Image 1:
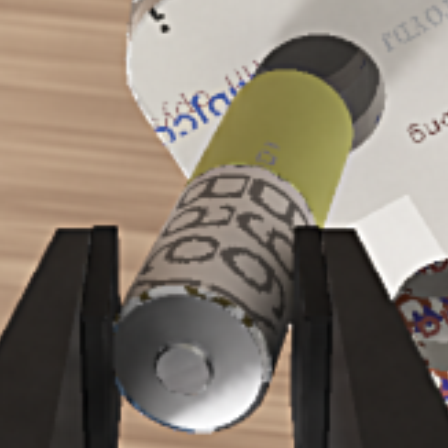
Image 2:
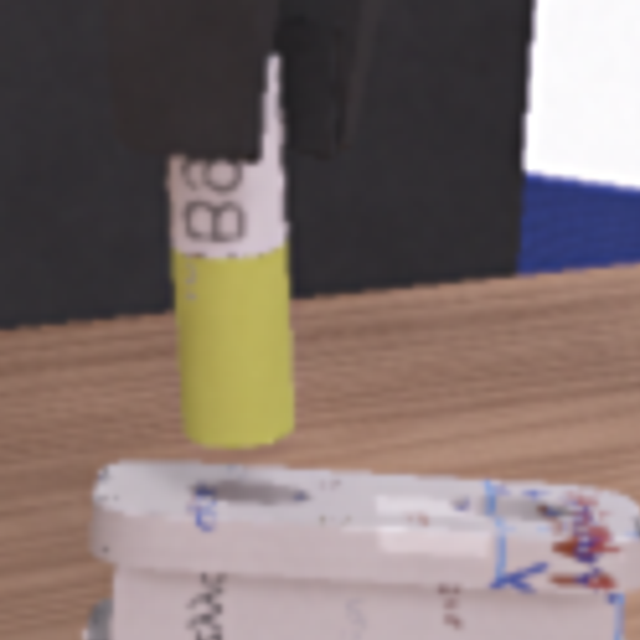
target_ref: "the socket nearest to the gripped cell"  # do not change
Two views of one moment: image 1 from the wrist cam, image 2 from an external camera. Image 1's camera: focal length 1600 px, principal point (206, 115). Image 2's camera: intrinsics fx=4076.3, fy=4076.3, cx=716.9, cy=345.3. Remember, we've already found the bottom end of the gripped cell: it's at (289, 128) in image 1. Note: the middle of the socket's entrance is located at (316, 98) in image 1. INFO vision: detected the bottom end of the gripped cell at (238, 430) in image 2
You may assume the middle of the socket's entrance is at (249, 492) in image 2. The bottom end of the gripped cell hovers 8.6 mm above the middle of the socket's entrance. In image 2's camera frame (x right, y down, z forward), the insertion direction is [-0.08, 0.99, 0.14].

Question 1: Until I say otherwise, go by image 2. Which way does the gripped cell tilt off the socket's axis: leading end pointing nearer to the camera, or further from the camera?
Further
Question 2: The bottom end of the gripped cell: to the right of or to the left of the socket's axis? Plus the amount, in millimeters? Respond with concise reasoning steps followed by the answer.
Leading end at (238, 430), socket at (249, 492)
Gap along the axis ≈ 8.6 mm
Pushed straight in, it lands at (234, 496)
Its miss has a component of 14.5 px to the left
Scale that way ≈ 7.8 px/mm
Offset = 14.5 / 7.8 = 1.9 mm
Final answer: 1.9 mm left
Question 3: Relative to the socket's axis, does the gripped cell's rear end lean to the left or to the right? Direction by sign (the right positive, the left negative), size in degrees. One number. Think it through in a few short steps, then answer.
Leading end at (238, 430)
30 mm back along its center line: (227, 207)
If it were straight, that would be at (254, 198)
The difference has a component of 26.0 px to the left
At about 7.95 px/mm, that's 26.0 / 7.95 = 3.3 mm
Its rear end leans asin(3.3 / 30) = 6° that way, so its leading end points to the right
Final answer: -6
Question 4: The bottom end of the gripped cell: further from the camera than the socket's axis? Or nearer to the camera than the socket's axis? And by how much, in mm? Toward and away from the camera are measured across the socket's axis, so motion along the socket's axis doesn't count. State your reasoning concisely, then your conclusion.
Image 2: leading end at (238, 430), socket at (249, 492)
Image 1: leading end at (289, 128), socket at (316, 98)
Let g be the gap along the axis, d the offset away from image 2's camera, and s the offset to the right in image 2
s ≈ -1.9 mm
In image 2 it looks 7.9 mm out along the axis: 0.98 g + 0.18 d = 7.9
In image 1 it looks -3.5 mm across the axis (right is positive): 0.93 d + 0.35 s = -3.5
Solving: g = 8.6 mm, d = -3.0 mm
Final answer: 3.0 mm nearer
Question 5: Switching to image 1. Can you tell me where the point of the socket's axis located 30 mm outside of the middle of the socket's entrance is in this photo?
(336, 213)
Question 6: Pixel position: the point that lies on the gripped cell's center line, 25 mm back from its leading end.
(245, 228)
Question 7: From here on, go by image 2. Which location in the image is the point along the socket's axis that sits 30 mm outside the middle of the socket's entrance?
(264, 263)
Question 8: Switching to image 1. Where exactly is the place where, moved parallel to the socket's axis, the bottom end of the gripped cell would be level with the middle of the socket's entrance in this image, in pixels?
(286, 98)
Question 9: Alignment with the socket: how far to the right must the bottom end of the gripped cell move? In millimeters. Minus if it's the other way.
3.5
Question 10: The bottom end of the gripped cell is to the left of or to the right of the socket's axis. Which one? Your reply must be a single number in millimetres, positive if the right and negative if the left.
-3.5
